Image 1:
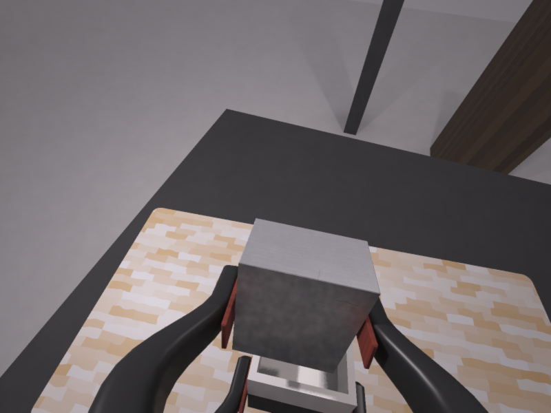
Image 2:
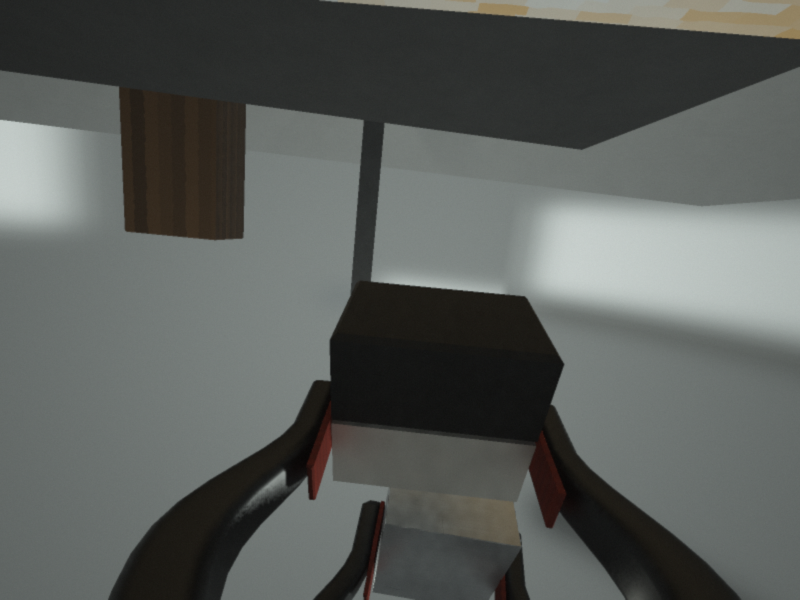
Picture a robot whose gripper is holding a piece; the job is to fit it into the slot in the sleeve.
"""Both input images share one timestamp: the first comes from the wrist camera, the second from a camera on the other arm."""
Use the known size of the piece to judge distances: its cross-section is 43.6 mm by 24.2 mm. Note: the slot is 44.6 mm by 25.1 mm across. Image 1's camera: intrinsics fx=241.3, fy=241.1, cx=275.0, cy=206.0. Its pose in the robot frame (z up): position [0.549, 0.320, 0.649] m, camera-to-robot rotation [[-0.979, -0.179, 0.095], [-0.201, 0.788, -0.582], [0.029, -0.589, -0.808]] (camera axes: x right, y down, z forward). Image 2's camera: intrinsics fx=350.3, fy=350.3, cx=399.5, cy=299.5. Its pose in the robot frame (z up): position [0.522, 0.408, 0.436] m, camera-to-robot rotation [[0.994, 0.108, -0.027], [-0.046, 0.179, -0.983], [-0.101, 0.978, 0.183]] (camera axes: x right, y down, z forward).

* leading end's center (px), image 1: [285, 334]
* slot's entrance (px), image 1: [304, 355]
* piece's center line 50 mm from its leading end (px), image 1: [307, 257]
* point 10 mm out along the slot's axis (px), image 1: [306, 346]
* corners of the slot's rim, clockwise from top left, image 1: [267, 322], [345, 339], [348, 394], [256, 372]
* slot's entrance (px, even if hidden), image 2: [424, 444]
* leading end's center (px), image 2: [452, 497]
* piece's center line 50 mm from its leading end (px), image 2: [429, 562]
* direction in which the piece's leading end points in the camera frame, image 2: [0.12, -0.84, -0.52]
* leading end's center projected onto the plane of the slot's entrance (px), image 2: [461, 453]
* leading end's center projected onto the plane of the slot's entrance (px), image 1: [281, 353]
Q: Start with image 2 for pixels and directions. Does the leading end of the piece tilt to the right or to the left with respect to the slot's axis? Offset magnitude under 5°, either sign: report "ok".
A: ok
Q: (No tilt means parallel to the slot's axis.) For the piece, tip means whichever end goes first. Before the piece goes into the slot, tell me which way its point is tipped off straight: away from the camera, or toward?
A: Toward
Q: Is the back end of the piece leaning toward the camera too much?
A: No
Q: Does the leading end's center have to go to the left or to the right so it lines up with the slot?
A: left
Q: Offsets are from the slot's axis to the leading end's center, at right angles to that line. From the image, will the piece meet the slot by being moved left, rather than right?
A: Yes
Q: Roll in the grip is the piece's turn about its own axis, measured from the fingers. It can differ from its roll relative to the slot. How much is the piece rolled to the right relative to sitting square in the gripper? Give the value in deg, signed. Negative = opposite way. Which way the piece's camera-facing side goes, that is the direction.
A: +3
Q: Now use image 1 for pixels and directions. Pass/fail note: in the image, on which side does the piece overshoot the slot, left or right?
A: Left
